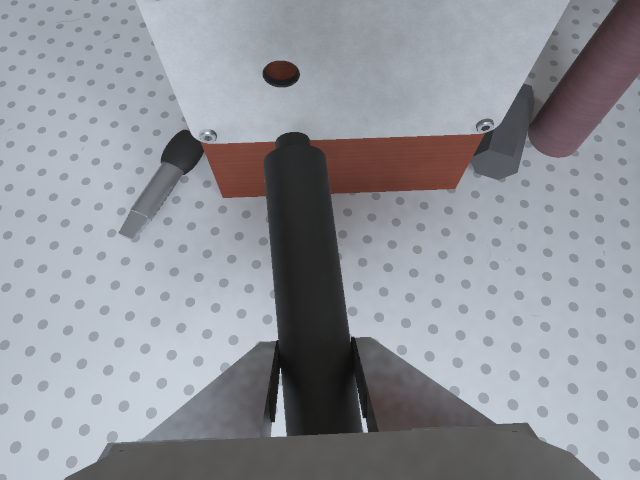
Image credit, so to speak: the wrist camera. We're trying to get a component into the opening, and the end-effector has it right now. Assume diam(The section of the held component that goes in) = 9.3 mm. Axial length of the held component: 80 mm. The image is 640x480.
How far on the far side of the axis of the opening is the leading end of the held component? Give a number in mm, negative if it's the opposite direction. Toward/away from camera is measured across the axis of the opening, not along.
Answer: 0
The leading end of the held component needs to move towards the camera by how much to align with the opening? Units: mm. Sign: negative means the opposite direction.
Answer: 0
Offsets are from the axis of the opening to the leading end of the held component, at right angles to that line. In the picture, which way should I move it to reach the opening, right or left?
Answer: left
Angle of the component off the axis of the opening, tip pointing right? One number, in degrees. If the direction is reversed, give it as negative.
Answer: -4
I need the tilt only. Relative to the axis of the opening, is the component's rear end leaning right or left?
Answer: right
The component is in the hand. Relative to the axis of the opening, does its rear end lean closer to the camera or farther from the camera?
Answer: farther
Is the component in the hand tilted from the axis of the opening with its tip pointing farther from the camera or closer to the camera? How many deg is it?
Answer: 4° closer
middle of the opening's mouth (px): (281, 74)
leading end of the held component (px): (292, 141)
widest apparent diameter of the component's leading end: 33 px
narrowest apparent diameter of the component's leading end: 18 px
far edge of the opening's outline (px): (281, 86)
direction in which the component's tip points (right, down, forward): [-0.12, -0.94, 0.32]
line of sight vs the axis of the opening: 47°
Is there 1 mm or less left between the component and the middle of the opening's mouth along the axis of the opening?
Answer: no
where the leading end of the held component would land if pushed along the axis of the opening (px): (290, 73)
